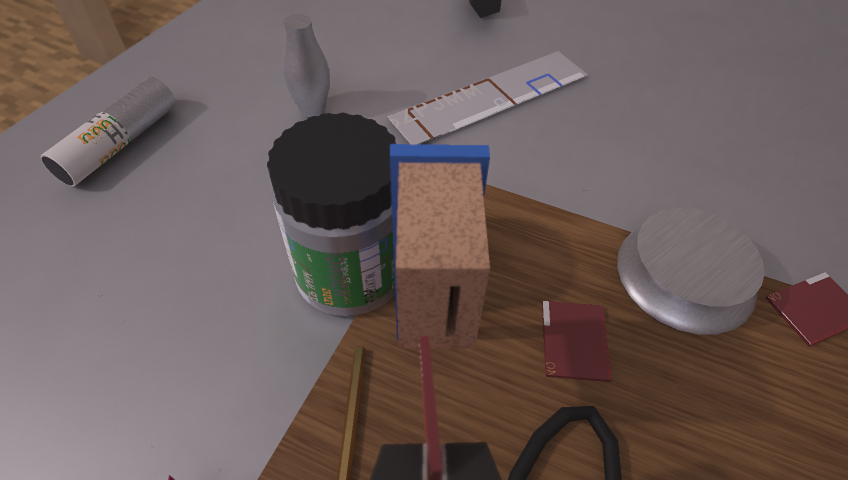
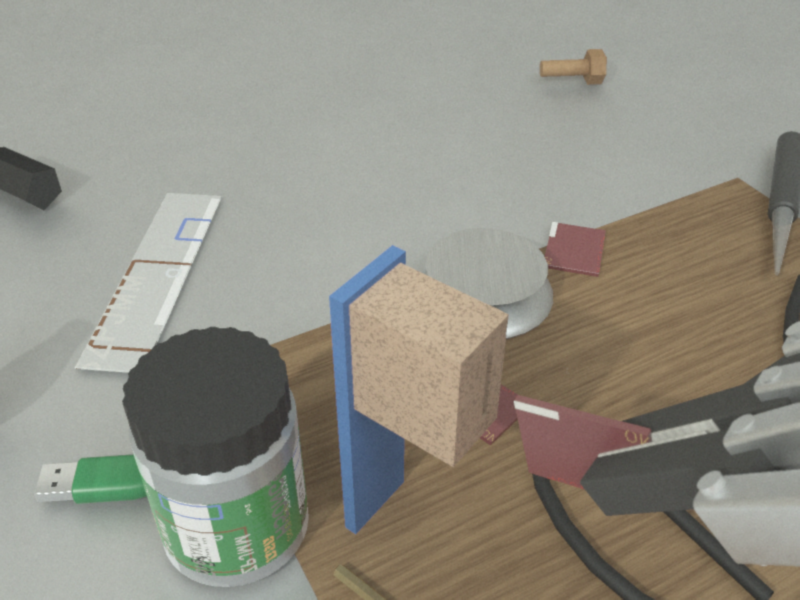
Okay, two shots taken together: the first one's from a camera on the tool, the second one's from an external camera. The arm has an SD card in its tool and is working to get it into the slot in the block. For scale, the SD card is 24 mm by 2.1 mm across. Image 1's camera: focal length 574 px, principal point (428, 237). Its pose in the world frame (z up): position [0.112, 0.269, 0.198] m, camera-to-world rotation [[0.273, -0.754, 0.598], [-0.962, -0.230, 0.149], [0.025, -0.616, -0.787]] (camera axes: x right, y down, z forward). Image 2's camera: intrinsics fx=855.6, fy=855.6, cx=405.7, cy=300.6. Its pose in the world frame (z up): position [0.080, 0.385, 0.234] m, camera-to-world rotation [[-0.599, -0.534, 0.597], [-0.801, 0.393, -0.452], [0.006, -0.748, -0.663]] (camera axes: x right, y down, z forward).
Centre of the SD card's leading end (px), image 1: (425, 371)
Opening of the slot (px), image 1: (452, 313)
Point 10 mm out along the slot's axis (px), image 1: (454, 350)
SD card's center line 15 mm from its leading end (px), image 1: (430, 427)
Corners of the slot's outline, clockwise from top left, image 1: (450, 285), (460, 285), (454, 336), (445, 336)
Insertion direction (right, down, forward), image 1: [-0.01, -0.79, 0.62]
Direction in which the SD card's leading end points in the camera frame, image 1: [-0.08, -0.60, 0.79]
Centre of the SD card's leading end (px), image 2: (523, 434)
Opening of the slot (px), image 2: (487, 386)
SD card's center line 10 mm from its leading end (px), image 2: (561, 445)
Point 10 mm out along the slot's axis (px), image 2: (521, 404)
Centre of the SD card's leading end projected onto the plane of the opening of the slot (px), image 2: (472, 406)
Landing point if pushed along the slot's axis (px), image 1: (425, 316)
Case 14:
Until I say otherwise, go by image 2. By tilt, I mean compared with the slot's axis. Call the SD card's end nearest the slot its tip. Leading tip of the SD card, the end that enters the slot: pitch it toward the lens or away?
Toward the lens
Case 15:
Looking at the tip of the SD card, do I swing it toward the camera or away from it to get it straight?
Toward
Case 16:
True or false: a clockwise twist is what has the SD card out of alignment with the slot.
False
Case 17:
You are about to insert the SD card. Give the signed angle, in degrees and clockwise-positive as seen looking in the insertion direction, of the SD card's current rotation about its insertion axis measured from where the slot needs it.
-2°
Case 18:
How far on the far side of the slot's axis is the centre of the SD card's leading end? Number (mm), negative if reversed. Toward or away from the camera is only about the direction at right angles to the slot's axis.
-2.9
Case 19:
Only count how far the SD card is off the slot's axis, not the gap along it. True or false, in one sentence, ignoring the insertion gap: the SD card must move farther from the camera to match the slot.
True, it must move farther from the camera.
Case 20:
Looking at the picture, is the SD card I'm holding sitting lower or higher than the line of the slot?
lower
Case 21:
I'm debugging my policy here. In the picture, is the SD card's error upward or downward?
Downward
